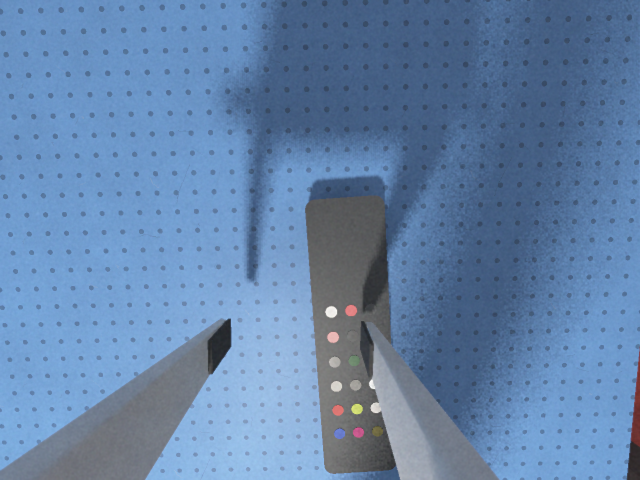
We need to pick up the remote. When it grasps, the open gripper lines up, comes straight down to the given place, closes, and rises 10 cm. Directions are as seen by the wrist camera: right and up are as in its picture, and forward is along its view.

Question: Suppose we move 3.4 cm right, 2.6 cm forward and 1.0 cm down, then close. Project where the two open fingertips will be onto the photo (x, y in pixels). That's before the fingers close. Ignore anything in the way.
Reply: (299, 332) and (407, 334)

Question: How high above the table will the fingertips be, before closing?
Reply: 1.2 cm

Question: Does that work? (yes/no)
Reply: yes

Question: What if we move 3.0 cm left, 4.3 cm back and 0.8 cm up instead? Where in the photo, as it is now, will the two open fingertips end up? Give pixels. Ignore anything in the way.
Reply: (107, 355) and (297, 358)

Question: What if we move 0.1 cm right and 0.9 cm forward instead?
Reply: (239, 326) and (359, 328)

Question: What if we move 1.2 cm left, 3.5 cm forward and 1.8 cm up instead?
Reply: (231, 286) and (333, 288)
